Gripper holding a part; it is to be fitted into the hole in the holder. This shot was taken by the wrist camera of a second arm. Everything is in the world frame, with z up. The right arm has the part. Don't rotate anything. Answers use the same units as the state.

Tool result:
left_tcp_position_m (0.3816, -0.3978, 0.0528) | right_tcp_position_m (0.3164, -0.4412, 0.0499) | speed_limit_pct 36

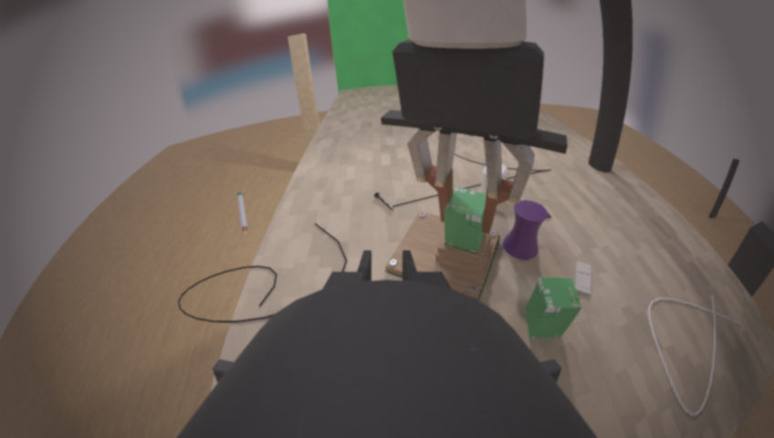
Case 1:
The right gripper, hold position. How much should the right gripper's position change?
(0.0000, 0.0000, 0.0000)
